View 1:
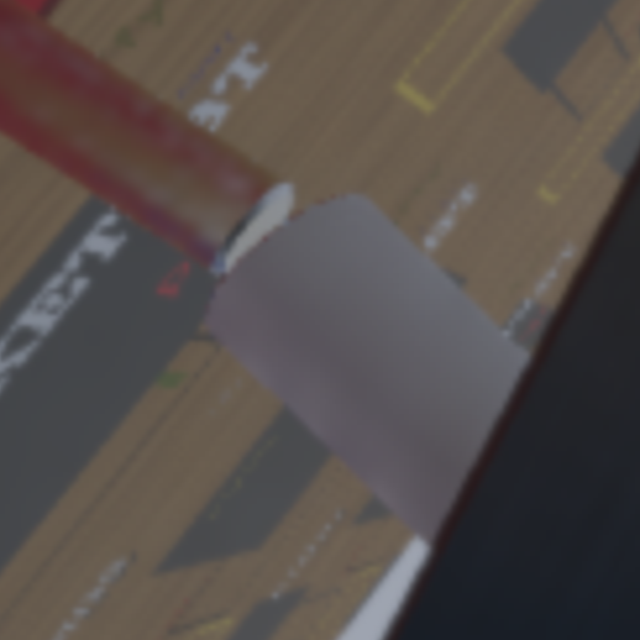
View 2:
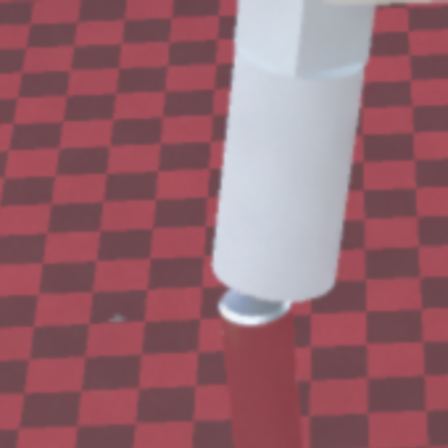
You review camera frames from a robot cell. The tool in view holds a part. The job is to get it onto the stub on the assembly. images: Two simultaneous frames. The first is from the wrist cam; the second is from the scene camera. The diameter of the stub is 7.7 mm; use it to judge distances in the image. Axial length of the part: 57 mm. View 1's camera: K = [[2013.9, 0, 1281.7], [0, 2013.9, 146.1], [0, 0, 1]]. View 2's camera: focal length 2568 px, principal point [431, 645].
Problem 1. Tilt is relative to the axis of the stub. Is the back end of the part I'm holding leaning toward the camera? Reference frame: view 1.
Yes.

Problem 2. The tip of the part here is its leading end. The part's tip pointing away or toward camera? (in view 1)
away

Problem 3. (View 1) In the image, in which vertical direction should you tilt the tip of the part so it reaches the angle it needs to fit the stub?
Down

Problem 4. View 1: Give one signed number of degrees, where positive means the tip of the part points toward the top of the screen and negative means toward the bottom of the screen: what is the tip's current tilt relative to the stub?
10.0

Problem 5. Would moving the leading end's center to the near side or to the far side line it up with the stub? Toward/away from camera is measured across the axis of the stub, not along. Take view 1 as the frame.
far side

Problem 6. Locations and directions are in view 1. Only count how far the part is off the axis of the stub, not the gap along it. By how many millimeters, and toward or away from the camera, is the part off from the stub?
2.2 mm toward the camera.

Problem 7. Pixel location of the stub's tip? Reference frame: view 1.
[259, 233]

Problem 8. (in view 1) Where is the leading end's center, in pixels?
[287, 261]

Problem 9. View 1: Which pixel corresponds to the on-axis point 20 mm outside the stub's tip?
[505, 396]

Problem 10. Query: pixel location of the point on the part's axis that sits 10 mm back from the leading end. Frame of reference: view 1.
[390, 362]

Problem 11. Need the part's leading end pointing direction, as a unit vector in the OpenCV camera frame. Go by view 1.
[-0.73, -0.68, 0.07]

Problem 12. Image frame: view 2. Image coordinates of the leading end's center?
[273, 273]

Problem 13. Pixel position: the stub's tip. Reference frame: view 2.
[254, 298]

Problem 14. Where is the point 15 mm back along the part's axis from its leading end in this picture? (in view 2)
[289, 143]

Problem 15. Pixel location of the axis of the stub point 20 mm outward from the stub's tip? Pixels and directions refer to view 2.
[238, 135]

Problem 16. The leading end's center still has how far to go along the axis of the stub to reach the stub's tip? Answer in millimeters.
3.2 mm

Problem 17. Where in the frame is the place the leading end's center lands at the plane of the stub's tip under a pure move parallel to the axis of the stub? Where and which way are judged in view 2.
[276, 299]

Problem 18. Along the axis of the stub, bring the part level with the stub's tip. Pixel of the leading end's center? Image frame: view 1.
[246, 234]

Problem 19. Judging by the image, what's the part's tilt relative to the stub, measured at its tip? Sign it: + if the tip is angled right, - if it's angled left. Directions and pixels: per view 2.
-10.9°

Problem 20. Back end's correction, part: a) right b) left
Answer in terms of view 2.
b
